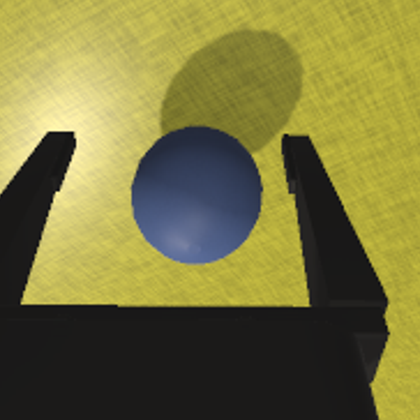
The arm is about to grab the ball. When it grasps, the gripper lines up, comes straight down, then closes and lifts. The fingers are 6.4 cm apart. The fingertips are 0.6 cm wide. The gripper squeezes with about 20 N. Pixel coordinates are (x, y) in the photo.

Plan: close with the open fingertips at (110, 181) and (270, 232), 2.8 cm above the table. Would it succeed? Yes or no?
Yes
